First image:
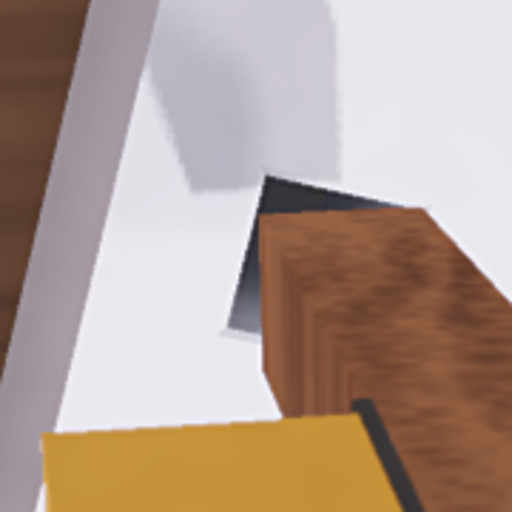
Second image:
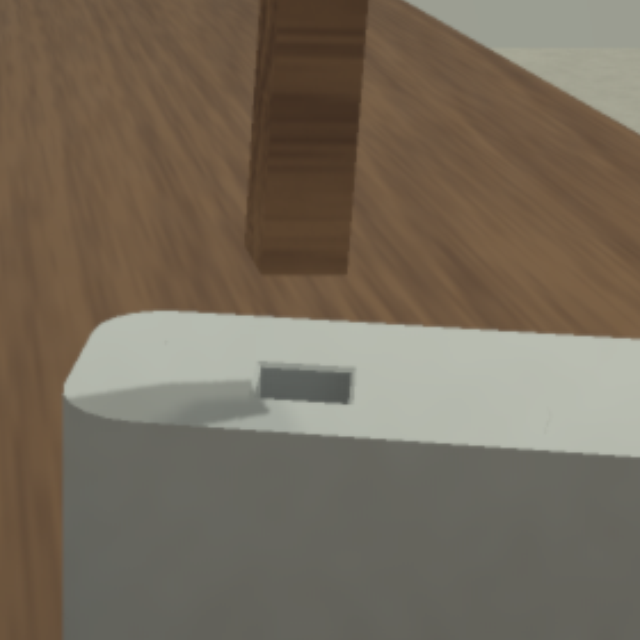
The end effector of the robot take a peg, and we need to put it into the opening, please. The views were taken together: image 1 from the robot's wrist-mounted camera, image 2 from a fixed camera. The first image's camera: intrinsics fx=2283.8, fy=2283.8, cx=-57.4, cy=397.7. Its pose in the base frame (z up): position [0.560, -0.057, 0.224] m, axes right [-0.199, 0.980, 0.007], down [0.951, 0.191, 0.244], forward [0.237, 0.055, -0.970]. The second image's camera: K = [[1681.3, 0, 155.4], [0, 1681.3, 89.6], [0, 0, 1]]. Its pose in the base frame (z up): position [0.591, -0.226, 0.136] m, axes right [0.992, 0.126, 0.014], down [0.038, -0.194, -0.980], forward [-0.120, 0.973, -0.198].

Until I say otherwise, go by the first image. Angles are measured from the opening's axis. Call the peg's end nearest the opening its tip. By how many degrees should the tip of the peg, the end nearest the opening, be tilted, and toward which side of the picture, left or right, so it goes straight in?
2° to the left

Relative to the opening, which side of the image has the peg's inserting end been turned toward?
Right

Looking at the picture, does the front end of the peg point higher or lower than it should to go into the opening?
higher

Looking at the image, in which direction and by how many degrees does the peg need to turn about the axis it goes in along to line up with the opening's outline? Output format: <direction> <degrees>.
clockwise 16

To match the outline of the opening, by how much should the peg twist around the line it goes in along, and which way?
Clockwise, 16°.

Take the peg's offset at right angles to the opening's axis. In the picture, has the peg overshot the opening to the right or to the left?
It has overshot to the left.

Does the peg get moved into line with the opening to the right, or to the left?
right

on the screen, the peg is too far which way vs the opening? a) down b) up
b

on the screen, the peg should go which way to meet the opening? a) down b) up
a

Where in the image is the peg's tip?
(340, 288)

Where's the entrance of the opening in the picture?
(323, 270)

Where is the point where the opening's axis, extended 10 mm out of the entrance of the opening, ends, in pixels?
(347, 297)

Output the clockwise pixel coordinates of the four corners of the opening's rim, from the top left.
(266, 175), (421, 210), (379, 362), (226, 329)

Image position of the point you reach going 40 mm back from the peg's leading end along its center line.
(457, 471)

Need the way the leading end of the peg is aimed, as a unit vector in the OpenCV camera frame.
[0.02, -0.27, 0.96]

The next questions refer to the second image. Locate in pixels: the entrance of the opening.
(303, 382)

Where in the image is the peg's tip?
(294, 261)

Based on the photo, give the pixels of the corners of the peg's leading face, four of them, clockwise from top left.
(244, 247), (326, 247), (347, 276), (260, 275)

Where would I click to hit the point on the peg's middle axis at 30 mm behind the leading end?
(311, 25)

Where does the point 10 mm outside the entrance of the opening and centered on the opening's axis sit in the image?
(306, 307)

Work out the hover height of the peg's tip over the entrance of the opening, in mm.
16.6 mm

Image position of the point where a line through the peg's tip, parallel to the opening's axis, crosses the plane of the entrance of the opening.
(290, 387)

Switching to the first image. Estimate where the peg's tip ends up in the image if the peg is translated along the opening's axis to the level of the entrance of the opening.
(301, 244)

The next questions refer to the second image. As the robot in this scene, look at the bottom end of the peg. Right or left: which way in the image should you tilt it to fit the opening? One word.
right

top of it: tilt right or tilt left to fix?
left
